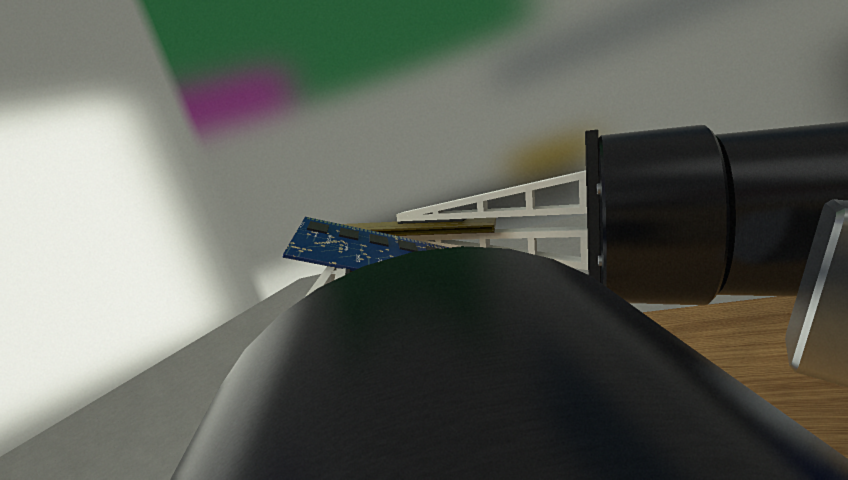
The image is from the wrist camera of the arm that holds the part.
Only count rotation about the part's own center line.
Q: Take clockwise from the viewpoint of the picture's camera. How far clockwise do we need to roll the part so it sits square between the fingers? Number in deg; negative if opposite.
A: -14
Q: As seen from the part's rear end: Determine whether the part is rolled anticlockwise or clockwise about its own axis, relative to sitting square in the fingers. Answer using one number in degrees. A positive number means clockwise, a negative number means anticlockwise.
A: 14
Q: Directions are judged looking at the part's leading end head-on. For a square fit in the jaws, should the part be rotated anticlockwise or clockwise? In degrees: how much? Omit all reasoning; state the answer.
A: clockwise, 14°
